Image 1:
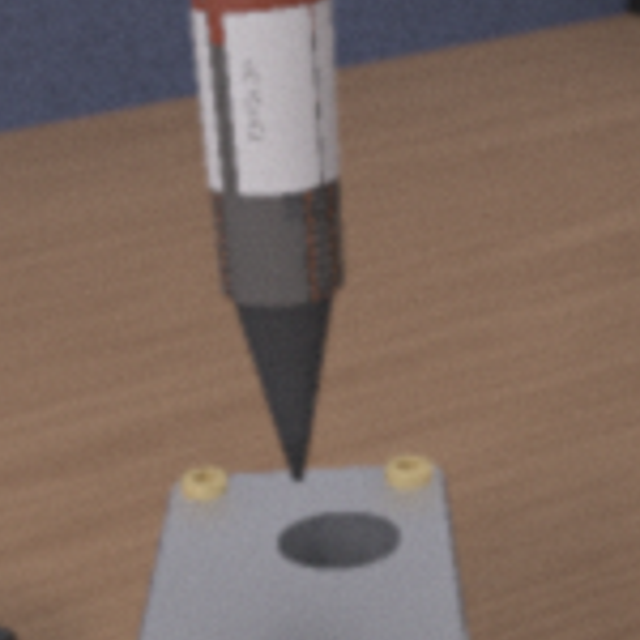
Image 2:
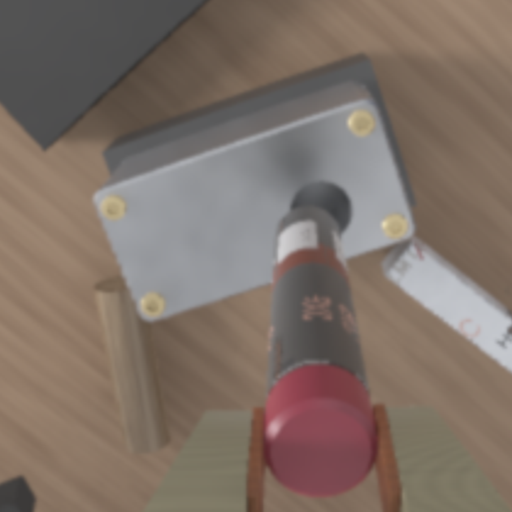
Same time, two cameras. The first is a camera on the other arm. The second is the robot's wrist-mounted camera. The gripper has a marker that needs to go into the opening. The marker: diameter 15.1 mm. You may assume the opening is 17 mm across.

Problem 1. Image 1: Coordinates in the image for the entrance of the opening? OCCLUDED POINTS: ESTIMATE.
(338, 539)
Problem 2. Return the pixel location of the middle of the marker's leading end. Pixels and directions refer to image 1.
(298, 480)
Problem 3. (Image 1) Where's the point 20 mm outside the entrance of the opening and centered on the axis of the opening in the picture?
(330, 400)
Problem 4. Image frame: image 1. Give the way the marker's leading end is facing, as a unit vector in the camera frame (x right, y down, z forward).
[0.09, 0.85, 0.52]
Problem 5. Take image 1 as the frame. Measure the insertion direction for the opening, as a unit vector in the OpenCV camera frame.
[0.09, 0.85, 0.52]
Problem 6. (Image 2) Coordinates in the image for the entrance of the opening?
(321, 211)
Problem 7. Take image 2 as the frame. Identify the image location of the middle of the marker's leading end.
(305, 209)
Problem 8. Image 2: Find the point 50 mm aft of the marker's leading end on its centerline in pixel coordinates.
(309, 271)
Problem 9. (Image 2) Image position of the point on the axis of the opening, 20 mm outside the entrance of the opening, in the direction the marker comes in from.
(324, 232)
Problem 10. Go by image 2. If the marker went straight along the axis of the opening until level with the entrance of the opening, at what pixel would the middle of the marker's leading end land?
(305, 199)
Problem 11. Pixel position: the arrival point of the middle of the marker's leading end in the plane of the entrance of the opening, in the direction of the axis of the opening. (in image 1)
(303, 551)
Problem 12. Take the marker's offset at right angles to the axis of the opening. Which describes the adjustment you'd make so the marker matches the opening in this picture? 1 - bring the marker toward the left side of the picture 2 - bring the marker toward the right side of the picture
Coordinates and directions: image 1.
2
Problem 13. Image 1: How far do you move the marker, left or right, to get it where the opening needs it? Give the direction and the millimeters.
4.8 mm right
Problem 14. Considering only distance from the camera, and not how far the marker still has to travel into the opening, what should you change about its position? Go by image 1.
Move it farther from the camera
